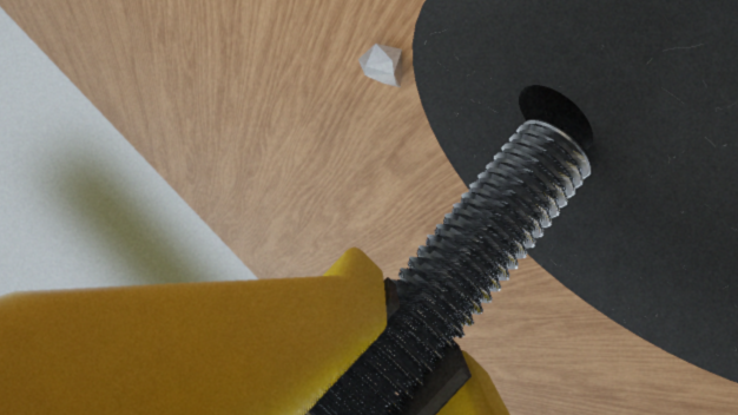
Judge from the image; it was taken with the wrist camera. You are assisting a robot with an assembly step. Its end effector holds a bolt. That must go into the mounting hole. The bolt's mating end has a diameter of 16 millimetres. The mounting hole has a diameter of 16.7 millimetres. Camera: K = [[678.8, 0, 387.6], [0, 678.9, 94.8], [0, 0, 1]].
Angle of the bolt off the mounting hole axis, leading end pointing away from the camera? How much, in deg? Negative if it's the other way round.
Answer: -5

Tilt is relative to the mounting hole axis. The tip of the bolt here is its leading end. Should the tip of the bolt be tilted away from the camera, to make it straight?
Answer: Yes

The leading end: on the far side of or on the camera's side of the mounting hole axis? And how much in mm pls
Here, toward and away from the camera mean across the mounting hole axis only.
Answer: Far side, 2.2 mm

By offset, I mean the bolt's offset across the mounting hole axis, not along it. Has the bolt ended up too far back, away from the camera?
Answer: Yes
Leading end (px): x=557, y=146
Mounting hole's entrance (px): x=554, y=119
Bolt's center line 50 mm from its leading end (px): x=388, y=355
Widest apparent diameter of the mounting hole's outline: 88 px
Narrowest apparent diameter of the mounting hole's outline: 47 px
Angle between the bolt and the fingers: 72°
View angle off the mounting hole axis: 57°
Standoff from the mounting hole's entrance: 3.0 mm
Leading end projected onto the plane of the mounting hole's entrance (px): x=565, y=136
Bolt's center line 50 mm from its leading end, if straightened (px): x=384, y=347
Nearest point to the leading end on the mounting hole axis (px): x=545, y=128
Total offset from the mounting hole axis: 4.4 mm
